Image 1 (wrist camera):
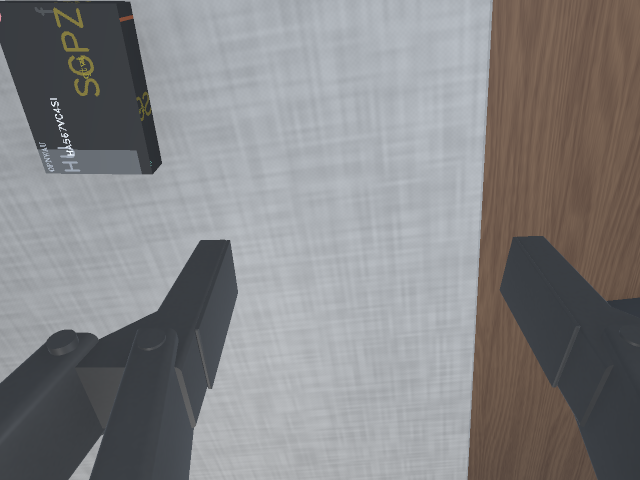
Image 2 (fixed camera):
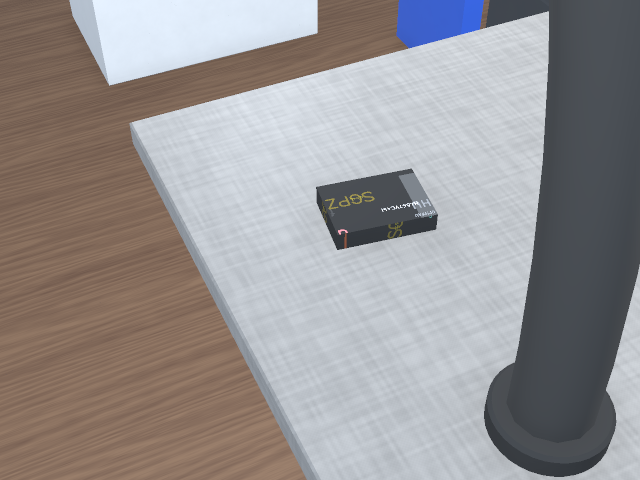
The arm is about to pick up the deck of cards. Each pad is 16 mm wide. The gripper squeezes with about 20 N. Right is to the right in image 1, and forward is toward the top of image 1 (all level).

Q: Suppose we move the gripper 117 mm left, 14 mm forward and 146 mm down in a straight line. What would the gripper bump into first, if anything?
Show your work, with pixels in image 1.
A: Path of the gripper's tip: [369, 265] to [120, 80]
Height above the table: 173 mm to 27 mm
Nothing is in the way.
Answer: Nothing
